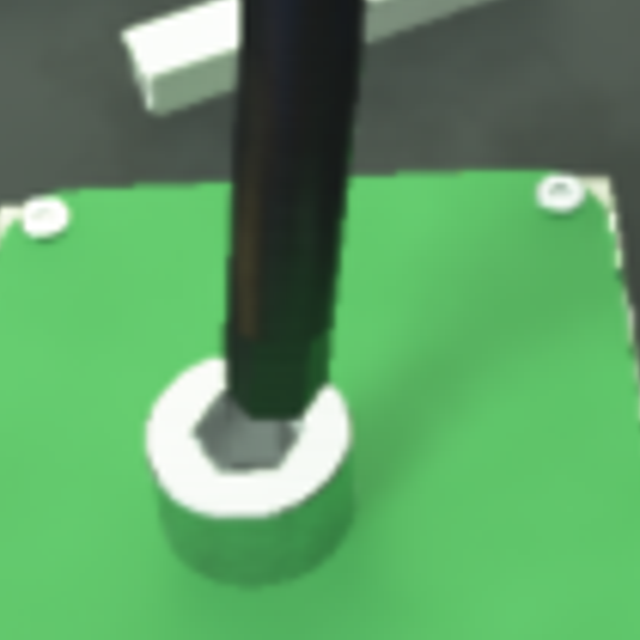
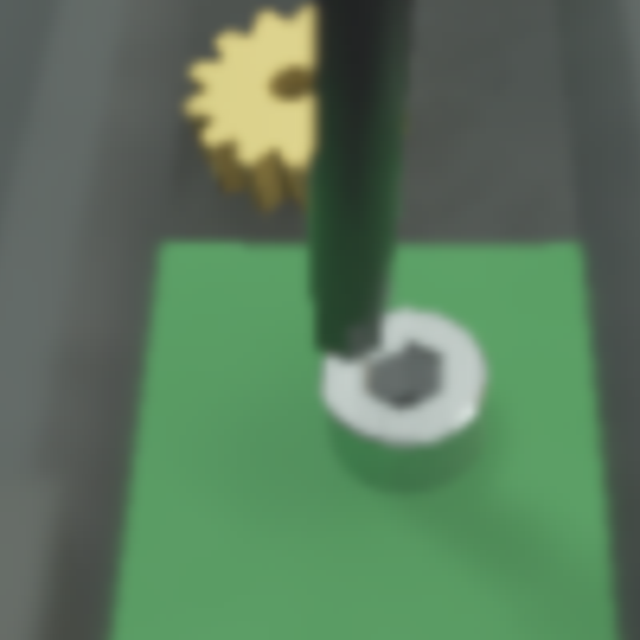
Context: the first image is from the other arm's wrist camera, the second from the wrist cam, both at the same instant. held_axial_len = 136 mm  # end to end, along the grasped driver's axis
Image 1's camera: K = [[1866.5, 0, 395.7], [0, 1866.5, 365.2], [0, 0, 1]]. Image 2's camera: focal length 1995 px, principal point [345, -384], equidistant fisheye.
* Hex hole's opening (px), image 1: [247, 430]
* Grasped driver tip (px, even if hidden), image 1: [274, 389]
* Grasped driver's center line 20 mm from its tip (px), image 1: [287, 215]
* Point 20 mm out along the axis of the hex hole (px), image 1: [229, 290]
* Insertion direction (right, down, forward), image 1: [0.02, 0.62, 0.78]
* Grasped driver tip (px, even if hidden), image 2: [348, 332]
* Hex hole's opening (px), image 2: [403, 374]
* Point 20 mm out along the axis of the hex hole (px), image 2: [396, 273]
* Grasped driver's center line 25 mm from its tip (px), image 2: [353, 217]
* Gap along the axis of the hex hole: 13.2 mm
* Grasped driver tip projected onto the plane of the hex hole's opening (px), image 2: [354, 397]
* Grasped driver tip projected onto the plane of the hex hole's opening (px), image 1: [284, 478]
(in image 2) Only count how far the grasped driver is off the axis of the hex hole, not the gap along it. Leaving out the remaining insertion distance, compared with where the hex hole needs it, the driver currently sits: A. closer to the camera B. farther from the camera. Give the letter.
A
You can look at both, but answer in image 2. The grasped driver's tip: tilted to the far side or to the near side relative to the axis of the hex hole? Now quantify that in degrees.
7° to the far side
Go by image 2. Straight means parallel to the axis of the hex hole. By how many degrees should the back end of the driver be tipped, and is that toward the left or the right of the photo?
4°, toward the left.
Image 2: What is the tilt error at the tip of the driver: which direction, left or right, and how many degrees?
Left, 4°
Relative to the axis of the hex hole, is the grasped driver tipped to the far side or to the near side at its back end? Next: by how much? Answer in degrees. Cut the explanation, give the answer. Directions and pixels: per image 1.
4° to the far side
